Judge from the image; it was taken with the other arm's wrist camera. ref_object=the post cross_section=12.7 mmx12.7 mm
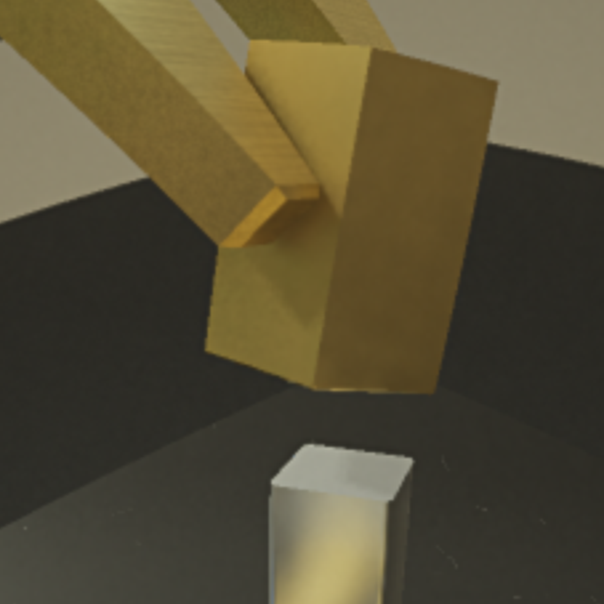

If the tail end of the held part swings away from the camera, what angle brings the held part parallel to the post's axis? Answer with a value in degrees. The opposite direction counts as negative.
0

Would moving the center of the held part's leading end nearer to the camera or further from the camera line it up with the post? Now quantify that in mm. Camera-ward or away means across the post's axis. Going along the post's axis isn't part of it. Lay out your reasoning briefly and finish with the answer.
Leading end at (324, 358), post at (345, 470)
Gap along the axis ≈ 12.0 mm
Pushed straight on, it lands at (321, 467)
Its miss has a component of 2.3 px further from the camera
Scale that way ≈ 3.5 px/mm
Offset = 2.3 / 3.5 = 0.7 mm
So: Nearer, 0.7 mm

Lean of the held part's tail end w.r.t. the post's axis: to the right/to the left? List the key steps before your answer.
Leading end at (324, 358)
20 mm back along its center line: (358, 163)
If it were straight, that would be at (330, 160)
The difference has a component of 28.8 px to the right
At about 10.5 px/mm, that's 28.8 / 10.5 = 2.7 mm
Its tail end leans asin(2.7 / 20) = 8° that way, so its leading end points to the left
So: Right

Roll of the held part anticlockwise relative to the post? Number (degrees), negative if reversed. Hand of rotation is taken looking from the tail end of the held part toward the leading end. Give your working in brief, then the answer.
Across its leading end, its midline runs from (236, 329) to (426, 393)
Matched to the post, that would run from (216, 334) to (439, 385)
So it's rolled about 19° clockwise
So: -19

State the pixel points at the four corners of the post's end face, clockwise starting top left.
(305, 443), (414, 458), (391, 502), (268, 484)

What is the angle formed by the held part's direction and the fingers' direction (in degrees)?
48°
